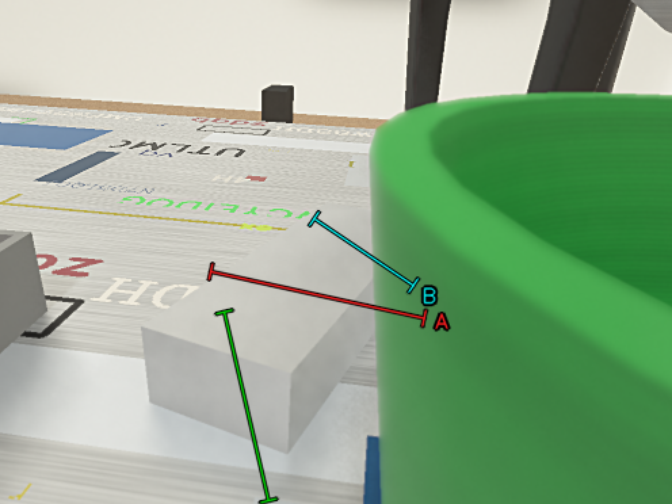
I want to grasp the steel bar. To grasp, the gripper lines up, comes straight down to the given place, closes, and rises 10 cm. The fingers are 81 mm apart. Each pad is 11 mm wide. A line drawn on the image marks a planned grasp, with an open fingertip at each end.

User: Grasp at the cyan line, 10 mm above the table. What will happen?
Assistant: It slips out as the fingers close.
